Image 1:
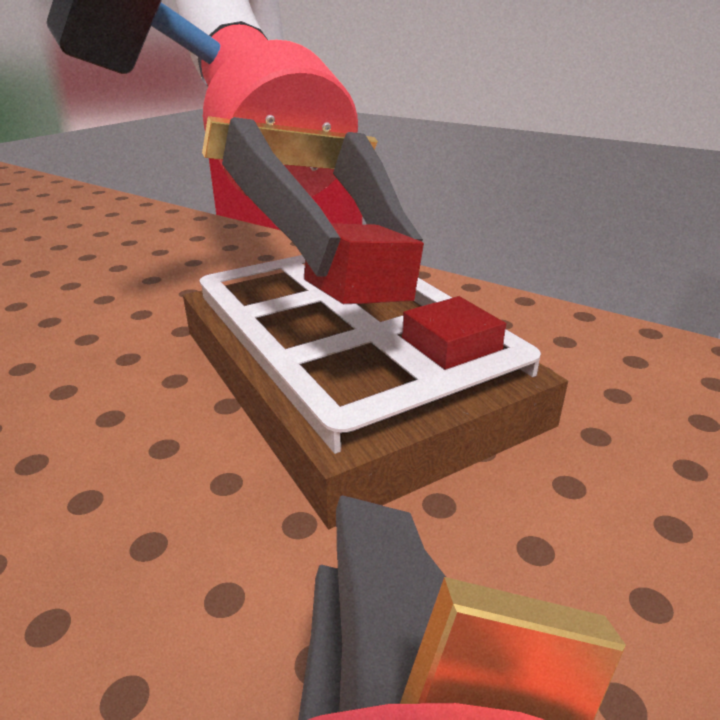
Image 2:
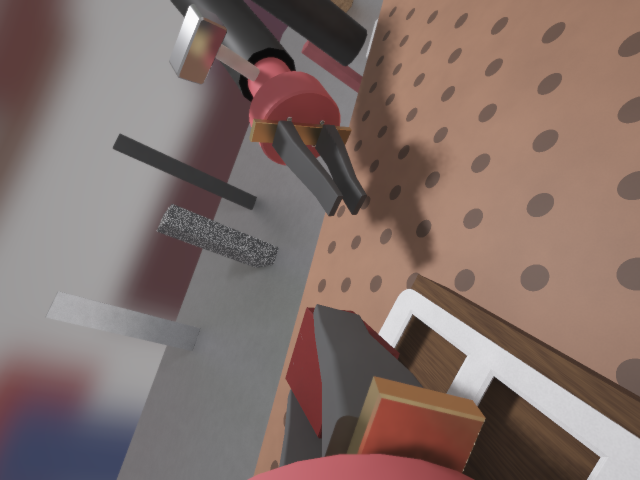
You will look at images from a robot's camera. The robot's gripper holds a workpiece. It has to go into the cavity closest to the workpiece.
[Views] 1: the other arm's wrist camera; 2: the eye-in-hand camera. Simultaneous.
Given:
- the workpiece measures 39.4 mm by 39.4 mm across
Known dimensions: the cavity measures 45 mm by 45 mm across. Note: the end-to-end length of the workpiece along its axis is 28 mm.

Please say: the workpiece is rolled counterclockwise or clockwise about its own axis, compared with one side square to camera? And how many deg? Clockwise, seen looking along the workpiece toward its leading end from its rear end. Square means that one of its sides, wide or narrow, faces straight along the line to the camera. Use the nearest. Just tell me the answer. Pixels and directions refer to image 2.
clockwise, 34 deg
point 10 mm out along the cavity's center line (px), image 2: (403, 364)
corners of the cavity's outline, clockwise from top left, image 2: (411, 313), (466, 355), (422, 433), (376, 377)
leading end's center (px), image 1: (357, 290)
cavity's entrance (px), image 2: (416, 367)
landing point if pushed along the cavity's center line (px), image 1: (358, 361)
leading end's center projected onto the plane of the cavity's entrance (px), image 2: (420, 382)
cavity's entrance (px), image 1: (357, 369)
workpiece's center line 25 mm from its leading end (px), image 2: (317, 367)
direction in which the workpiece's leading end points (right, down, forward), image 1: [-0.13, 0.92, 0.37]
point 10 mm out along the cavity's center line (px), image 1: (356, 352)
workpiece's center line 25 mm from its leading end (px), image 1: (364, 239)
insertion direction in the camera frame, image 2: [0.82, 0.36, 0.45]

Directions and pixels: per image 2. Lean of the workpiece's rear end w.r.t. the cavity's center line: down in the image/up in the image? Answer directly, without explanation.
down

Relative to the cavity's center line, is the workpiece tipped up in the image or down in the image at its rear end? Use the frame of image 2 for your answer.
down

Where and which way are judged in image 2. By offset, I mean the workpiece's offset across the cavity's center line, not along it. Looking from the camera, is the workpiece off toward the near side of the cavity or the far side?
Near side
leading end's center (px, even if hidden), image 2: (362, 366)
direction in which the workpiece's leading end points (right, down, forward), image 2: [0.86, 0.16, 0.49]
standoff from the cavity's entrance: 40 mm
